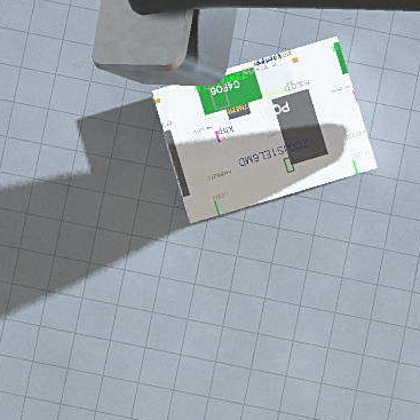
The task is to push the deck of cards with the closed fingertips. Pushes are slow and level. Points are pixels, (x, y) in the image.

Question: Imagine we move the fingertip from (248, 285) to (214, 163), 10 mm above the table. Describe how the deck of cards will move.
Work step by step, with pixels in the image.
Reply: In the image, it goes mostly up.
The center of mass is at (262, 131).
The push's line passes left of the center of mass.
Pushing up, left of the center of mass, turns it clockwise.
Answer: It slides, and turns clockwise by about 30° (seen from above).
